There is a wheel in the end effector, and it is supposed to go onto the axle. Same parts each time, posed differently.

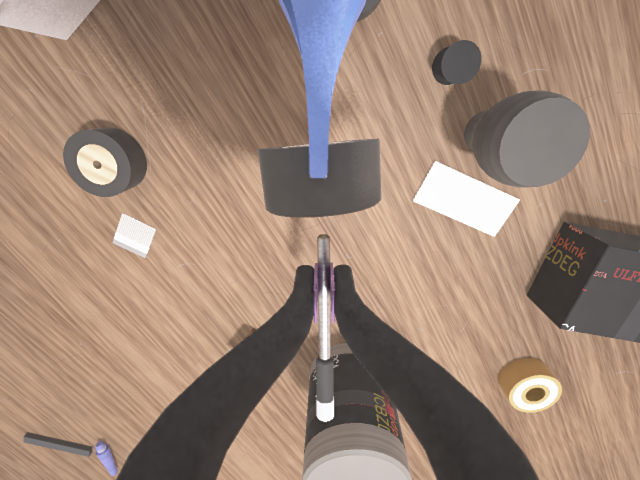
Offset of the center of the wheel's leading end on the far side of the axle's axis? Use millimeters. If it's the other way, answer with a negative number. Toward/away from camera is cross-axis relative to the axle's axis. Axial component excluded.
-1.9

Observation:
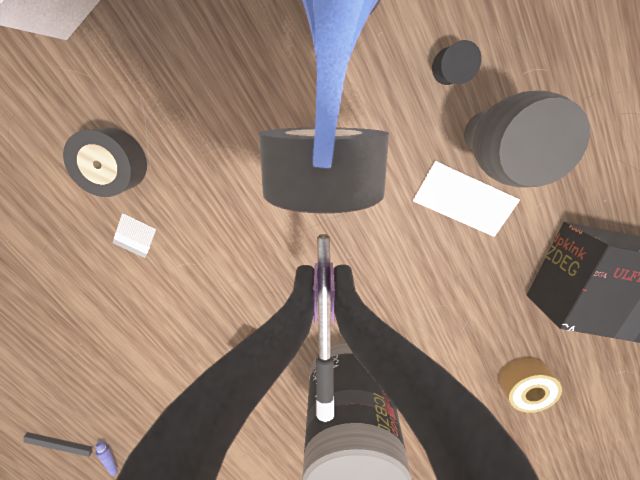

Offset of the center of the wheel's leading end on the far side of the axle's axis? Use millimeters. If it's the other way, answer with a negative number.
-5.8

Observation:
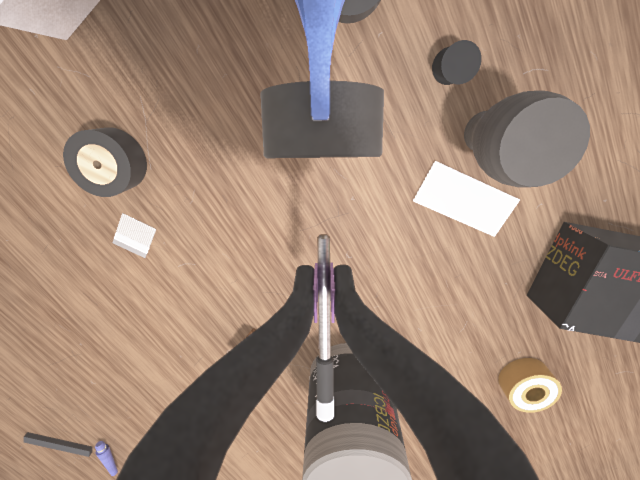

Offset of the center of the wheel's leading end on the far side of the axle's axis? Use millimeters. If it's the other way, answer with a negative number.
0.0

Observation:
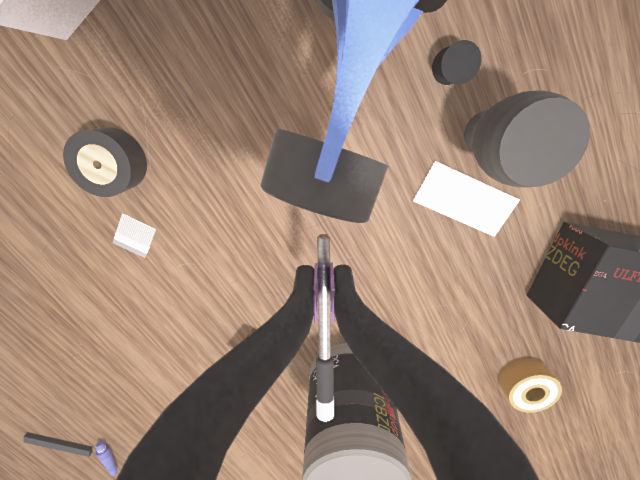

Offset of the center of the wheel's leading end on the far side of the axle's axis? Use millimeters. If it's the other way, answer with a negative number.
0.3

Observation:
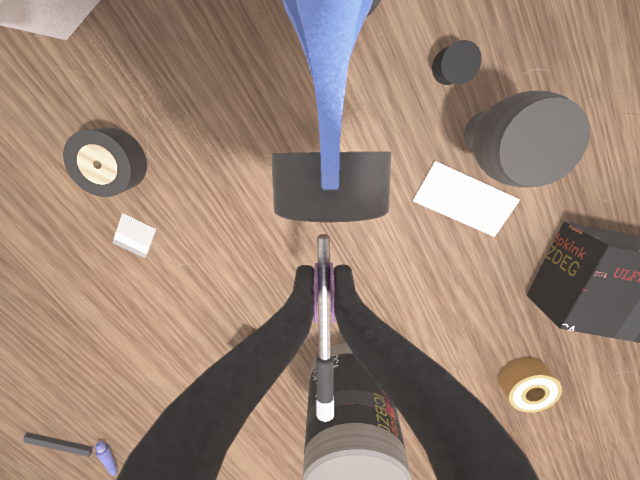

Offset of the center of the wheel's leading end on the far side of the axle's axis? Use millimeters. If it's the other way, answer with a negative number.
-1.3

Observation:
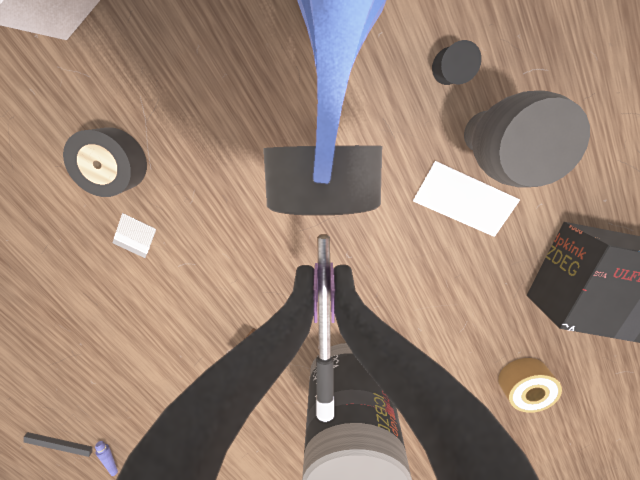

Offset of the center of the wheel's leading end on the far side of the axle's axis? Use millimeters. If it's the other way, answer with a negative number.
0.2

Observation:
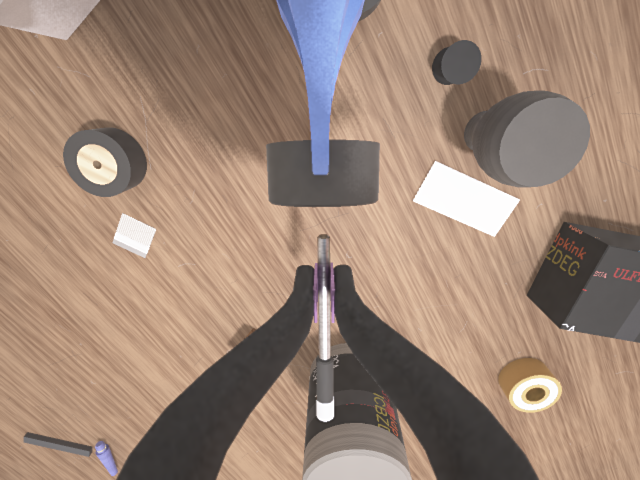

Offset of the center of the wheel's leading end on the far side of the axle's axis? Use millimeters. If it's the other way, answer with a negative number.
4.7

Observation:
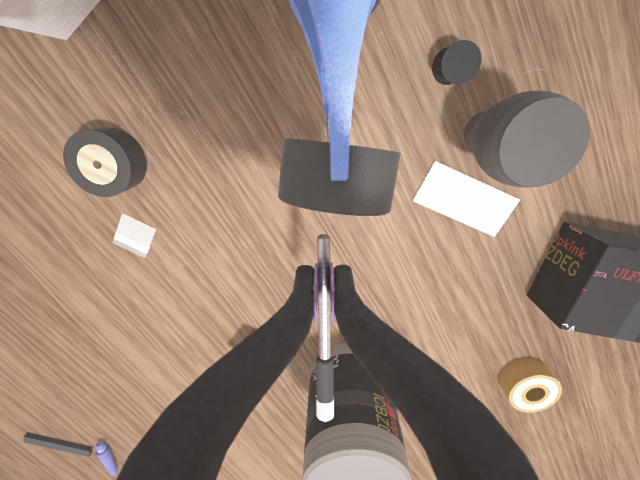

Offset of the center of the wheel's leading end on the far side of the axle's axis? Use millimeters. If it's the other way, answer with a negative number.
0.4
